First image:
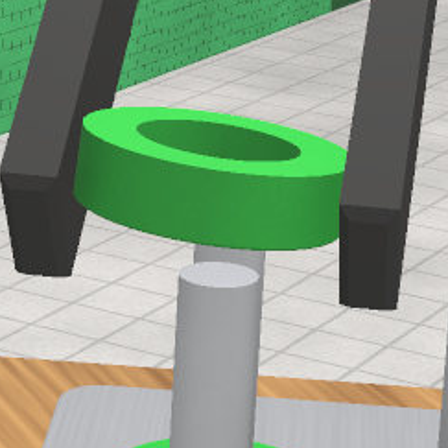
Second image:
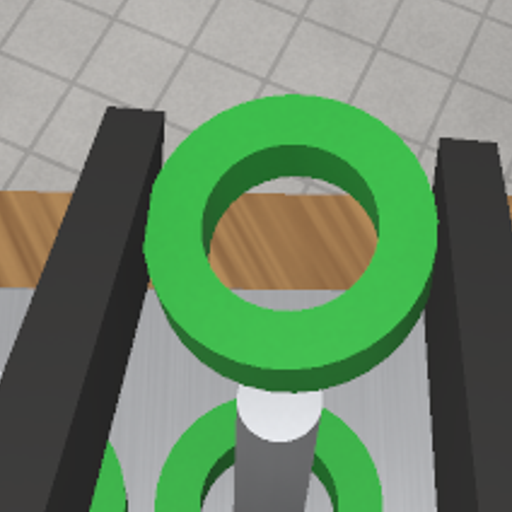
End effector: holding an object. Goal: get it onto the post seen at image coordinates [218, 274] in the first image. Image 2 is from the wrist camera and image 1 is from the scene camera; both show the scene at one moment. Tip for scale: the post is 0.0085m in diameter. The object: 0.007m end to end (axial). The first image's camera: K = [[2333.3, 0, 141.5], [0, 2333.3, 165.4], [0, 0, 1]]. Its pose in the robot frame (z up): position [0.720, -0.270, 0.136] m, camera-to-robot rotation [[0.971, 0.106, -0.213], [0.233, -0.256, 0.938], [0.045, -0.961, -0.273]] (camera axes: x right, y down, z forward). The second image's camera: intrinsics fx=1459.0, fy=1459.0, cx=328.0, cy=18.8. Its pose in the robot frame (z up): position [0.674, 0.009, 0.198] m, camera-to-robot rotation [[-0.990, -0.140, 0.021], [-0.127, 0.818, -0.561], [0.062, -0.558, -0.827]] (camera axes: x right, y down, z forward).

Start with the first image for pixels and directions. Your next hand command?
Tilt the object's tail end 5° to the left and 3° toward the viewer, pivoting on its bottom. Move the object 10.8 mm away from the viewer. Then slide it straight on.
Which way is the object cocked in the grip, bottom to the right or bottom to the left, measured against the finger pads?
Left
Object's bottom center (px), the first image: [207, 211]
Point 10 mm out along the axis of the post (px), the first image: [224, 183]
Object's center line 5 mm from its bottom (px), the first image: [215, 163]
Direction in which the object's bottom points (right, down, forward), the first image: [-0.14, 0.96, 0.22]
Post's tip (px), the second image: [279, 399]
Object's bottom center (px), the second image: [294, 254]
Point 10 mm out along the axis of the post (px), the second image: [283, 362]
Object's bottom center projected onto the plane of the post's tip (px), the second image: [290, 296]
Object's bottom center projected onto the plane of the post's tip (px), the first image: [202, 307]
